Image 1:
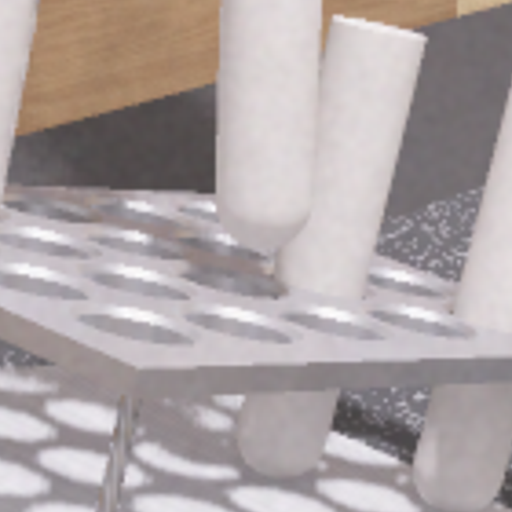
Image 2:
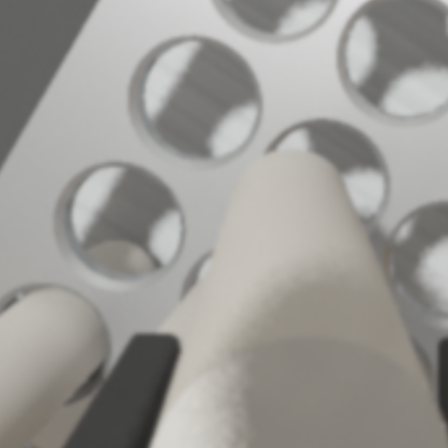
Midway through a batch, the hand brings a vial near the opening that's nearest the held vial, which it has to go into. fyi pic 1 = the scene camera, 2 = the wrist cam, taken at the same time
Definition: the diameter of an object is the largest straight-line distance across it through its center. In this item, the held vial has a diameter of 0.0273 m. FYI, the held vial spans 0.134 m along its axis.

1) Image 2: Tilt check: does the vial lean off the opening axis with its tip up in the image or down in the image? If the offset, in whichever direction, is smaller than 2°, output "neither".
down
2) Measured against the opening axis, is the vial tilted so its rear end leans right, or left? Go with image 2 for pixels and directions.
right
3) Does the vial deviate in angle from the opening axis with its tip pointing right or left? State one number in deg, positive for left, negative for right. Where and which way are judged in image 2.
11
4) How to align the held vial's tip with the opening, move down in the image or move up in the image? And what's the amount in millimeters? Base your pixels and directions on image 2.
0.4 mm up
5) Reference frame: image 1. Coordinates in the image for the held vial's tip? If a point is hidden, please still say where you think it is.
[262, 247]
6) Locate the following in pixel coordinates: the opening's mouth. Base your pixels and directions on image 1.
[230, 281]
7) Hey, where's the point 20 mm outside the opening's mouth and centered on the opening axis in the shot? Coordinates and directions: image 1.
[246, 211]
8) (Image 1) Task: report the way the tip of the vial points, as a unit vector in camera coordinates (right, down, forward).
[-0.01, 0.93, 0.36]
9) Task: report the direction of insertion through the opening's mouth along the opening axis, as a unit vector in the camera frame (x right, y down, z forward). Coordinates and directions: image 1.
[-0.20, 0.92, 0.34]
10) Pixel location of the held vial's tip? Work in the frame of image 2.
[290, 197]
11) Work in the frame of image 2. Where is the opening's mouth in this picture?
[323, 185]
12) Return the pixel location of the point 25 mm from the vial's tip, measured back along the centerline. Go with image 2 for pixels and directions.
[291, 219]
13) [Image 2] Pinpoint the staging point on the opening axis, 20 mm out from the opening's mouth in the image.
[311, 205]
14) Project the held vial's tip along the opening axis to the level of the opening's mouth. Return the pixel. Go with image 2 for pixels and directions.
[298, 186]
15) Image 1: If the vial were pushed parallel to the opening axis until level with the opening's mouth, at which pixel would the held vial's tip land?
[253, 286]
